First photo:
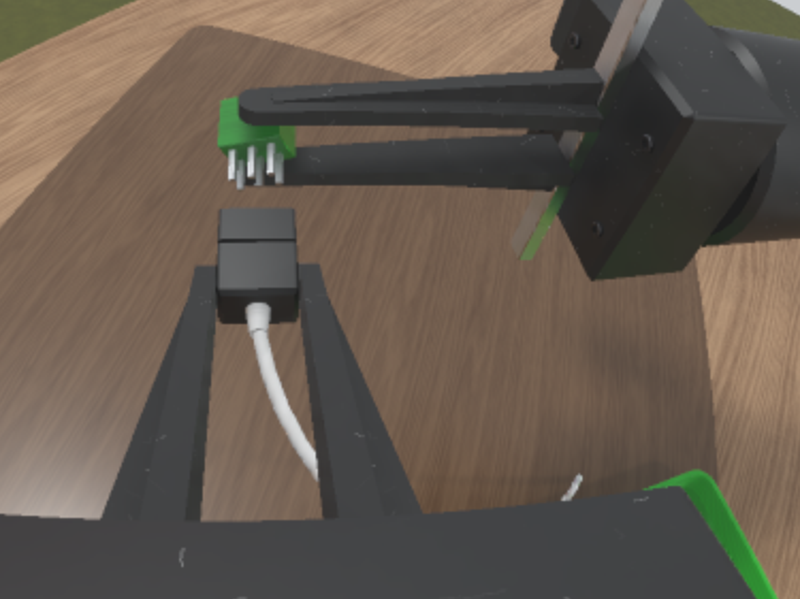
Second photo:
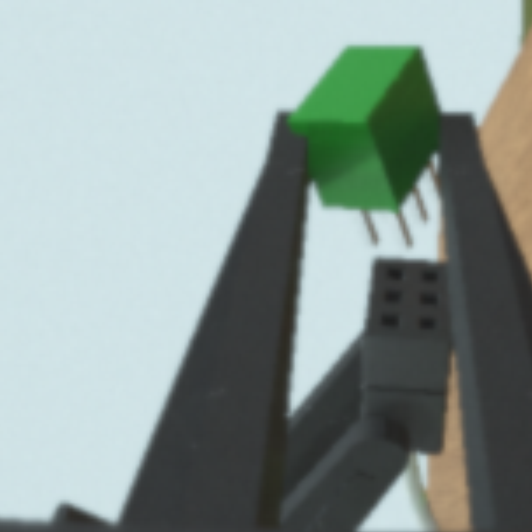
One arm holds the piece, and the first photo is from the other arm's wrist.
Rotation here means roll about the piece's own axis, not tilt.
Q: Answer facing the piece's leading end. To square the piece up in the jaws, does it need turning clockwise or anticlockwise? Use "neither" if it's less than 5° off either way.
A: clockwise

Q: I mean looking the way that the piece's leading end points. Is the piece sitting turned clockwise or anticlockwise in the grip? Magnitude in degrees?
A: clockwise, 26°

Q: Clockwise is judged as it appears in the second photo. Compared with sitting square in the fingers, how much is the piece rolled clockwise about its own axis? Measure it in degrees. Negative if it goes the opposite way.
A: 26

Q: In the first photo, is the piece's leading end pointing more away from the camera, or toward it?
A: toward
